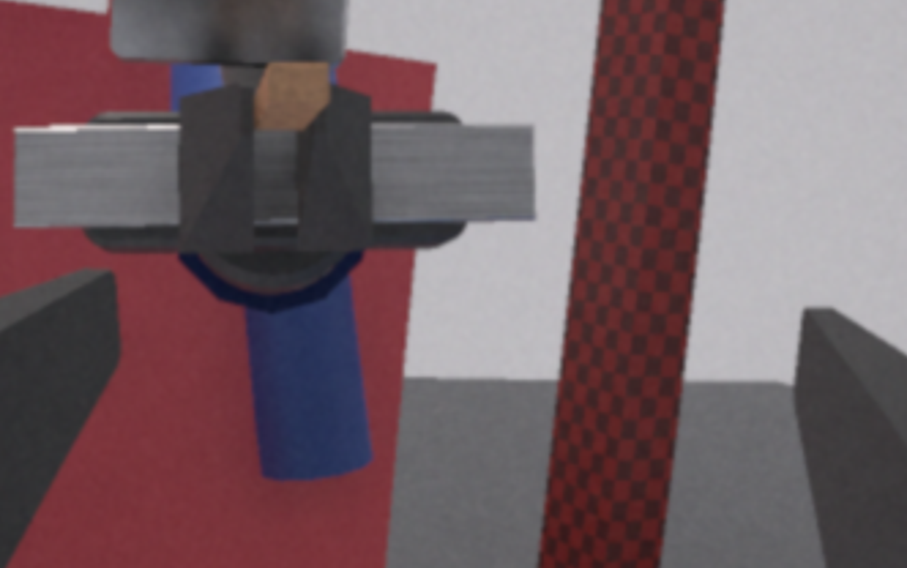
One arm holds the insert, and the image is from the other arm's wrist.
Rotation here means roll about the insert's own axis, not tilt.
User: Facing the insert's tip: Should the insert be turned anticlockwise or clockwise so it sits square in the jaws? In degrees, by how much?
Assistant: 0°
